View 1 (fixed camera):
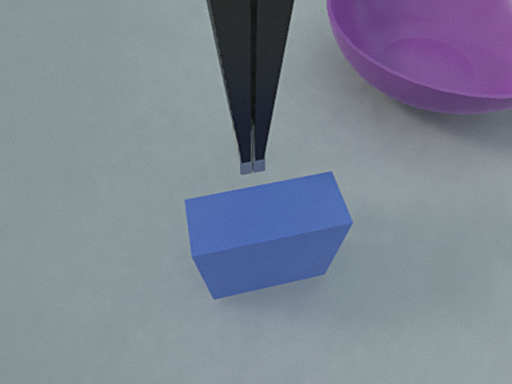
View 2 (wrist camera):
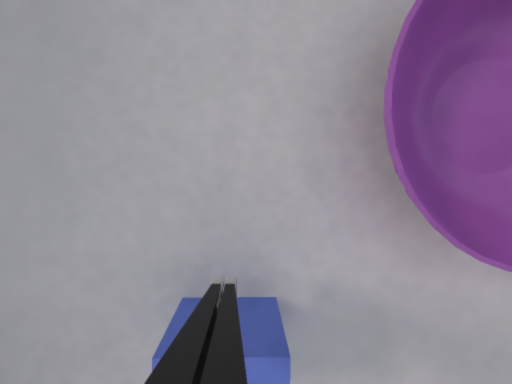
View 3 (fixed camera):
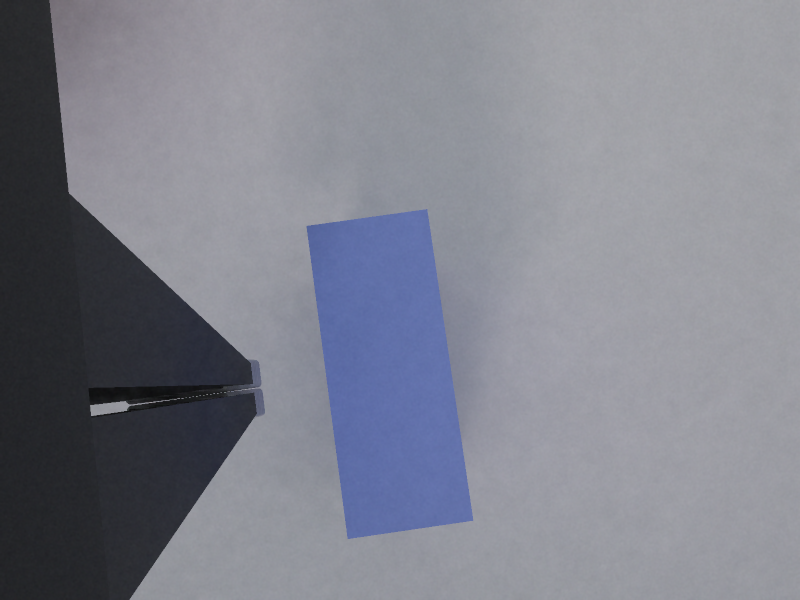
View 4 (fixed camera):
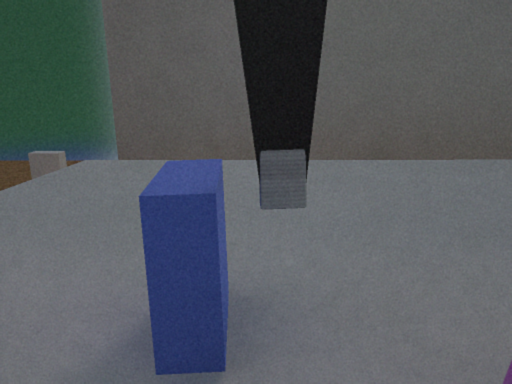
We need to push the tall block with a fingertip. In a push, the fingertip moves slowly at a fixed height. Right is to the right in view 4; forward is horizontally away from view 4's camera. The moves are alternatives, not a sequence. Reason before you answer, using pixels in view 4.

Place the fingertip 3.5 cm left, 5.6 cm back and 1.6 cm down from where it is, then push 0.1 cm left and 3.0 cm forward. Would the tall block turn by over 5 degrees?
Center of mass: (192, 254)
Path: (175, 312) to (186, 270)
The line of the push goes through the center of mass.
That leaves almost no lever to turn it.
Answer: No

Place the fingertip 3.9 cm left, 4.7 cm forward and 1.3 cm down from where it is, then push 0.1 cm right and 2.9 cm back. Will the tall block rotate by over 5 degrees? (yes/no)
Center of mass: (192, 254)
Path: (201, 205) to (196, 222)
The line of the push goes through the center of mass.
That leaves almost no lever to turn it.
Answer: no

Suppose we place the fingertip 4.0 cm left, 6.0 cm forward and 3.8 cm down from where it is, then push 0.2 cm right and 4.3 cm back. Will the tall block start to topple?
Center of mass: (192, 254)
Path: (205, 244) to (199, 277)
The push is 1.5 cm up, and the edge of the base is 3.2 cm past the center of mass.
Tipping takes table friction over about 2.1, and most tables have less.
Answer: No

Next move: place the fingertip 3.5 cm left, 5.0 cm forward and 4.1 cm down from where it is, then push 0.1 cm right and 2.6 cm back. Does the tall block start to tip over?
Center of mass: (192, 254)
Path: (211, 254) to (208, 274)
The push is 1.3 cm up, and the edge of the base is 3.2 cm past the center of mass.
Tipping takes table friction over about 2.5, and most tables have less.
Answer: No
